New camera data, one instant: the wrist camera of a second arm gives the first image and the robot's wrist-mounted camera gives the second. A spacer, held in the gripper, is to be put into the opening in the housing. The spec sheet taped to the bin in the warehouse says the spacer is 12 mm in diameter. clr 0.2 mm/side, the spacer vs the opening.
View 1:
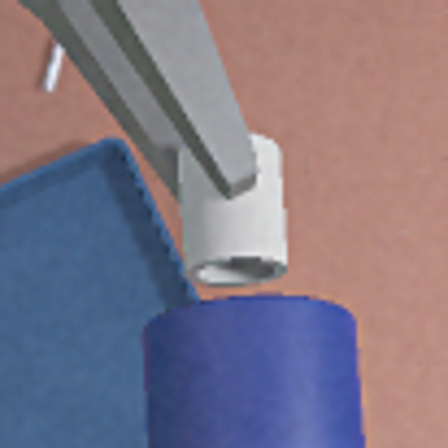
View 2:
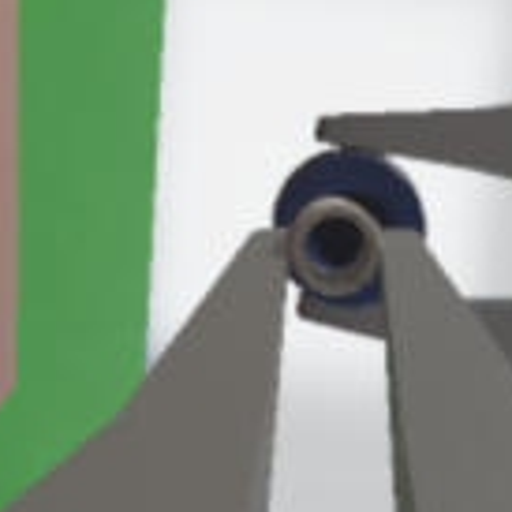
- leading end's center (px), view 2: (332, 239)
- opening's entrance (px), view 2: (349, 231)
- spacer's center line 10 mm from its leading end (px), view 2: (335, 246)
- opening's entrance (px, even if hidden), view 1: (248, 326)
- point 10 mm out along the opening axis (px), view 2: (350, 236)
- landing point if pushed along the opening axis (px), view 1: (240, 333)

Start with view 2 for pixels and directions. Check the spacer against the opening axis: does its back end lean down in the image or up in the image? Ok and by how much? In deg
0°
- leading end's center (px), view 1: (236, 272)
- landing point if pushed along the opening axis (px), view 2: (332, 235)

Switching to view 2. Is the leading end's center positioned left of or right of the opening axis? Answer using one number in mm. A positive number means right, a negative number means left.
-2.7

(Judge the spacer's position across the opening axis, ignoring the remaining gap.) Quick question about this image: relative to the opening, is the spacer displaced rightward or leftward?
It's displaced leftward.
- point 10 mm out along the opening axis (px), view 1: (243, 241)
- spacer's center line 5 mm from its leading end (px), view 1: (233, 230)
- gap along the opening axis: 7.2 mm

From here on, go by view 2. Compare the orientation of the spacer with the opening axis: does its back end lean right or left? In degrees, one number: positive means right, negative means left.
+3

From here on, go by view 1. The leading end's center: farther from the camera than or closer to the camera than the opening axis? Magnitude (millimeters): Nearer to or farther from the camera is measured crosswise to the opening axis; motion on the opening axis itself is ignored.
2.6 mm farther

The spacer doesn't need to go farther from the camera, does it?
No, it doesn't.
